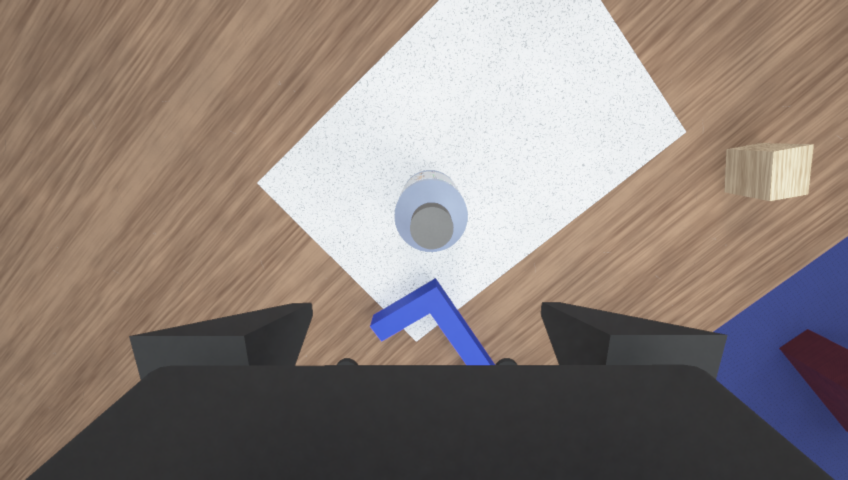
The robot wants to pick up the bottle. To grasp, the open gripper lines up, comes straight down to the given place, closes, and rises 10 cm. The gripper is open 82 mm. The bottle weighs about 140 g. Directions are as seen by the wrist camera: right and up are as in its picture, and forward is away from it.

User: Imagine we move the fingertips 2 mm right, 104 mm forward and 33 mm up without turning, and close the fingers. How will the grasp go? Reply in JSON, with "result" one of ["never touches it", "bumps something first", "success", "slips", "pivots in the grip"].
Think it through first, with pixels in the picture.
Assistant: Open fingertips: (365, 227) and (492, 227)
Their height above the table: 106 mm
Way in: clear.
The fingers overlap it by 3 mm from their tips.
Width at the pads: 27 mm
Once gripped, the pads press on it head-on.
Weight: about 140 g
Center of mass: (430, 208), 1 mm horizontally from the middle of where it's gripped
The pads can hold that.
Answer: {"result": "success"}

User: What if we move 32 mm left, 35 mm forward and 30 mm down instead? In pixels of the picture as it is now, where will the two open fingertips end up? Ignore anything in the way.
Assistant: (265, 358) and (444, 358)

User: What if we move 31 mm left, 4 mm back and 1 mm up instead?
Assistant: (219, 307) and (454, 306)

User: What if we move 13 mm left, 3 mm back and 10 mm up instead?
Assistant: (273, 281) and (507, 281)

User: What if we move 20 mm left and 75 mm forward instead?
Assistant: (317, 282) and (462, 282)
